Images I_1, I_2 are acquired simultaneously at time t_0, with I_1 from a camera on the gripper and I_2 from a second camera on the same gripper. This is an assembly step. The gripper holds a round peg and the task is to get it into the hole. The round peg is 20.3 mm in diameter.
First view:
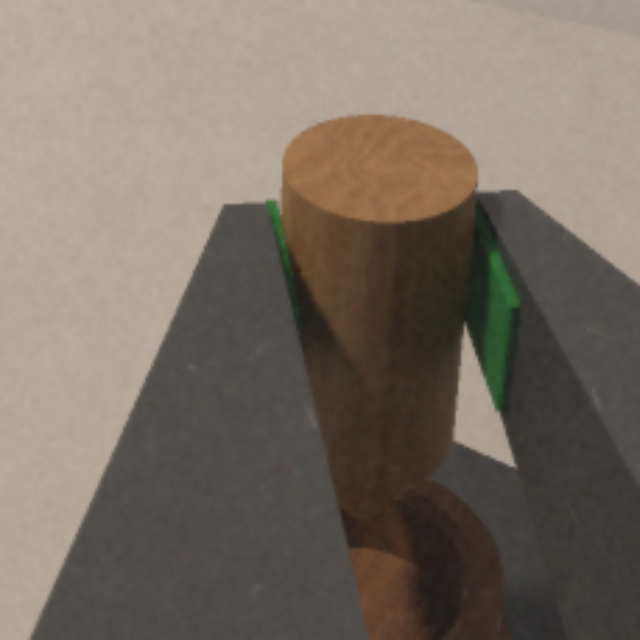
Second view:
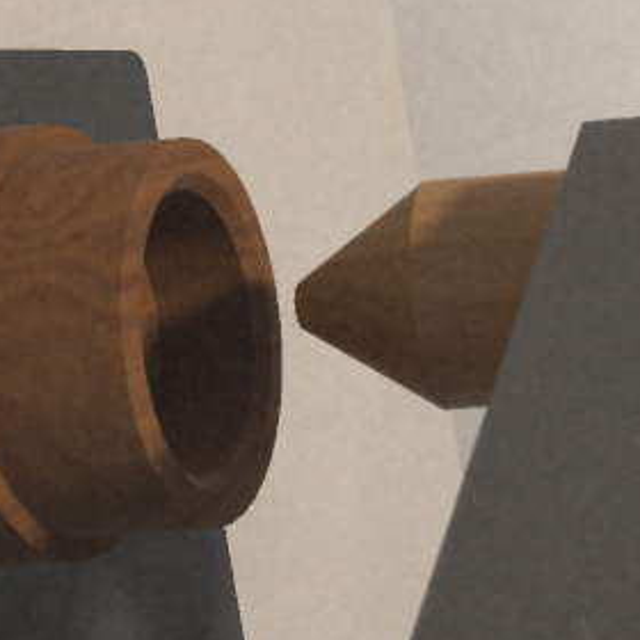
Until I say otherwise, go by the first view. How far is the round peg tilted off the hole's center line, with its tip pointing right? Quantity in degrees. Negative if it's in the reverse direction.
0
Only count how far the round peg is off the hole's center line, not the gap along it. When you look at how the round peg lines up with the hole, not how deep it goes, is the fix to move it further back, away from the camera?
No
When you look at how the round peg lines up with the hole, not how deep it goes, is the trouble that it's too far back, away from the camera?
Yes
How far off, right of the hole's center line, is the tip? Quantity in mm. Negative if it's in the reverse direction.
0
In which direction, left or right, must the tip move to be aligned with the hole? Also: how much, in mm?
0 mm
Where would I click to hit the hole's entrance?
x=360, y=565
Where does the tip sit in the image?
x=360, y=503
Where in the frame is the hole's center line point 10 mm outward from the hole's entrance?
x=363, y=503
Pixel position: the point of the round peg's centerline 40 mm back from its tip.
x=376, y=222
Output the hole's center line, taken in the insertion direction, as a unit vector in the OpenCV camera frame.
[-0.02, 0.90, 0.43]
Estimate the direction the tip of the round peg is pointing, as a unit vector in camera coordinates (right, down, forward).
[-0.02, 0.90, 0.43]
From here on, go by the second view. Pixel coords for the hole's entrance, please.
x=214, y=332
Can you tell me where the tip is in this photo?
x=302, y=305
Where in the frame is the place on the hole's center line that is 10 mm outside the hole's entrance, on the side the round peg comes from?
x=327, y=324
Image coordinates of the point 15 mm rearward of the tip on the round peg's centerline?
x=469, y=293
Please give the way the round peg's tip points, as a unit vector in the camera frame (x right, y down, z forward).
[-1.00, 0.07, 0.04]
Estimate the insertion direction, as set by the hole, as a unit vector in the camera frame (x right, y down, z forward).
[-1.00, 0.07, 0.04]
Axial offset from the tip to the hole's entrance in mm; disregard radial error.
7 mm
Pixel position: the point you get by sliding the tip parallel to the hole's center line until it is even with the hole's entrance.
x=220, y=312
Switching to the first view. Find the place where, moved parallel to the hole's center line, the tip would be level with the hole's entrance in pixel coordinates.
x=357, y=550
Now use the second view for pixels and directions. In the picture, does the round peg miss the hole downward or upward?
It misses upward in the picture.
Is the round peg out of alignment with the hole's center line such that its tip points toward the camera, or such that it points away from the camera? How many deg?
0°
